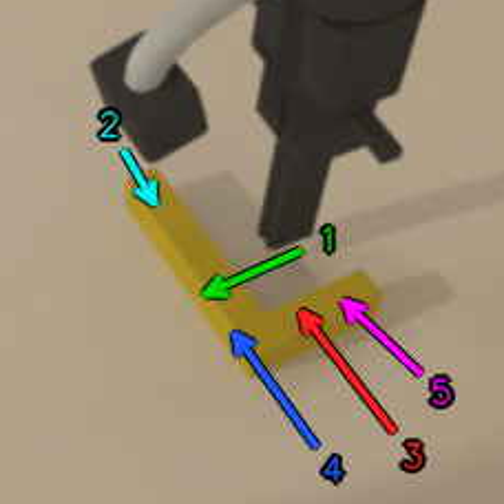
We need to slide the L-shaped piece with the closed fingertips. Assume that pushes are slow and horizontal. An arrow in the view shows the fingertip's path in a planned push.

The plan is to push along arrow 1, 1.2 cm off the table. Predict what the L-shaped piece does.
It slides along with almost no turn.
